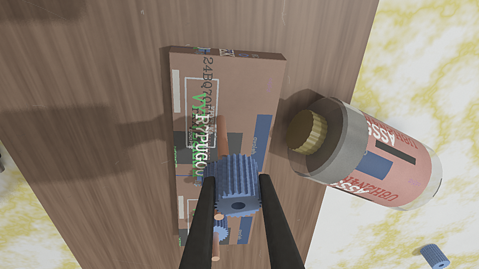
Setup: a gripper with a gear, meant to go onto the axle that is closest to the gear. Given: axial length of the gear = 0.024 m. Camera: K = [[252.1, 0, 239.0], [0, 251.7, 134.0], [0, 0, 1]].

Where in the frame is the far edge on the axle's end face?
(224, 163)

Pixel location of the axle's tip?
(223, 159)

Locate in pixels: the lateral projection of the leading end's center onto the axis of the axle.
(224, 167)

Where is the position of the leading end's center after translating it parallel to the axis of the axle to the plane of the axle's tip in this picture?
(235, 158)

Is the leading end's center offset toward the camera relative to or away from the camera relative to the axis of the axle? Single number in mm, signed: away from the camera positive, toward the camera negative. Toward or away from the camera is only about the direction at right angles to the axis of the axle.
1

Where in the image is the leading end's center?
(236, 167)

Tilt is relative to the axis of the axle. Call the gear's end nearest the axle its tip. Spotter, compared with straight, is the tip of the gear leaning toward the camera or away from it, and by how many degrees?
Toward the camera, 10°

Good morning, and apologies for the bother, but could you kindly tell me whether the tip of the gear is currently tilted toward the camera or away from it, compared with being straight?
Toward

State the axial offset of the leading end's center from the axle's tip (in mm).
7 mm

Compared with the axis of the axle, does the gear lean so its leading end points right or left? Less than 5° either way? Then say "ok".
ok

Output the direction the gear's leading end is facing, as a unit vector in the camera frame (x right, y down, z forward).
[-0.05, -0.70, 0.71]

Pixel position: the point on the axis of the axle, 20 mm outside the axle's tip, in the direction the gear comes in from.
(225, 184)

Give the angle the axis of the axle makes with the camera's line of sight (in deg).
39°
